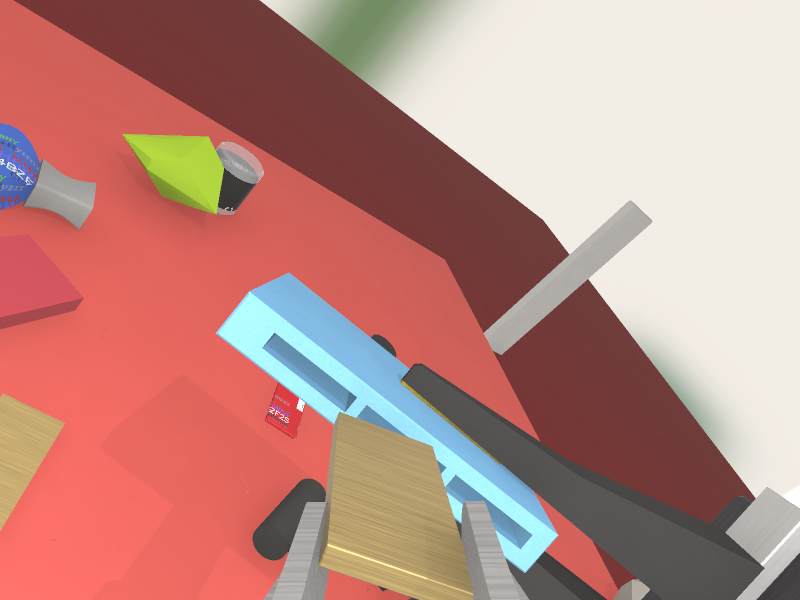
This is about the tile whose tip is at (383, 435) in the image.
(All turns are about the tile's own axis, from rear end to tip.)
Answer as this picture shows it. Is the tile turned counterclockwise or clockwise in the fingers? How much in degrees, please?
23 deg clockwise
